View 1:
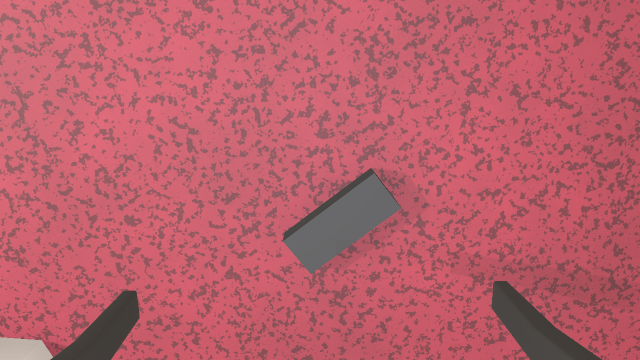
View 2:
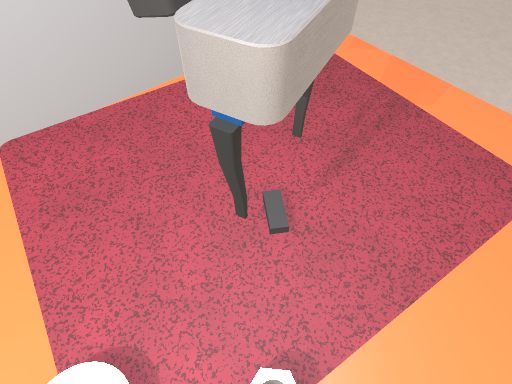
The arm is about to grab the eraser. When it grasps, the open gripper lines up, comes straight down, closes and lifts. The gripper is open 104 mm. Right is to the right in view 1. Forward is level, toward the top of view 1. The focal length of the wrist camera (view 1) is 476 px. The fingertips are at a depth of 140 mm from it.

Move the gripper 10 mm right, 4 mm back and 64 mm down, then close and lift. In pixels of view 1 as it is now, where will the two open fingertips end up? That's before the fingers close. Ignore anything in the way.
[215, 238] and [459, 232]

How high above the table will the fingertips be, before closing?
17 mm

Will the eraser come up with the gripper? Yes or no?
No
